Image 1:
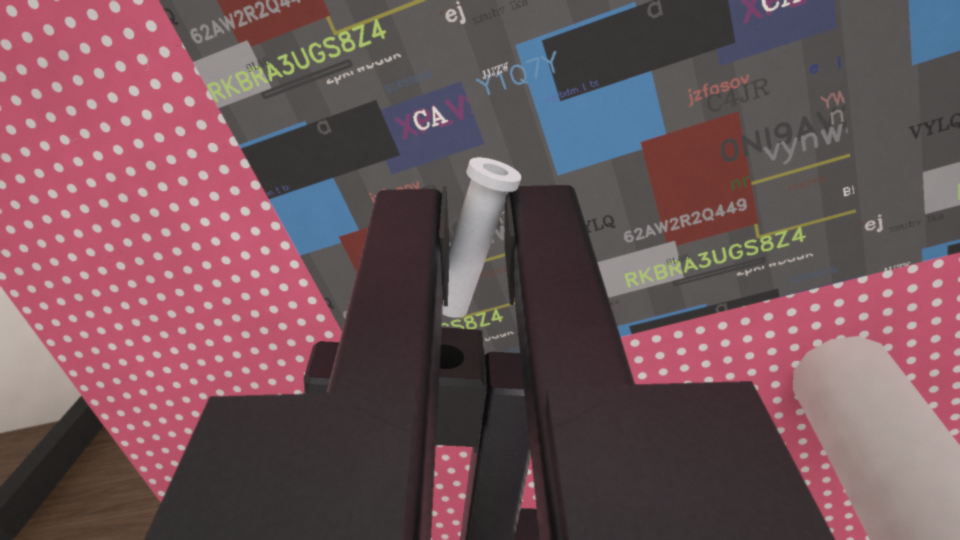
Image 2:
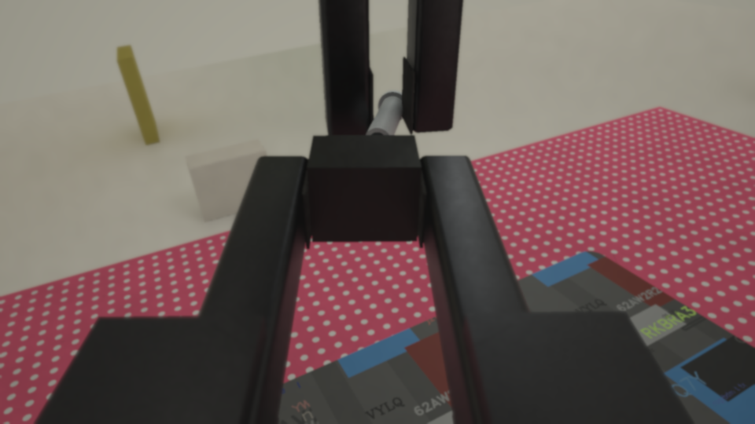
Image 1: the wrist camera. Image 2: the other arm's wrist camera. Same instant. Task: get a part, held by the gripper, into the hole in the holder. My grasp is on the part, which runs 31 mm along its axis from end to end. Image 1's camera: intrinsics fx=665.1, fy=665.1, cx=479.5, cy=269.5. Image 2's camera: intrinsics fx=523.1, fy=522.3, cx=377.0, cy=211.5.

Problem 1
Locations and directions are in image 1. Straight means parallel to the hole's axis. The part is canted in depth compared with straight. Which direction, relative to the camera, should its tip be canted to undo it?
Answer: Away from the camera
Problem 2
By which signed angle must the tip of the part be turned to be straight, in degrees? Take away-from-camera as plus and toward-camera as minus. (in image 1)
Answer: +3°
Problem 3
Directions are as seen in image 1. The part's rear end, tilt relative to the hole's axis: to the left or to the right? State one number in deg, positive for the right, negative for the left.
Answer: +11
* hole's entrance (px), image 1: (445, 356)
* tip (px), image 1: (449, 306)
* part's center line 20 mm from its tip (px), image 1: (477, 222)
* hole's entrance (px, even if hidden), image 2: (379, 162)
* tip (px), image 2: (377, 140)
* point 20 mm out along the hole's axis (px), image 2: (377, 131)
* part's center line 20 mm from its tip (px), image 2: (388, 116)
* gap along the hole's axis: 13.2 mm
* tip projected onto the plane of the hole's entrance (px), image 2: (379, 162)
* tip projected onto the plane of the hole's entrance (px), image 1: (445, 356)
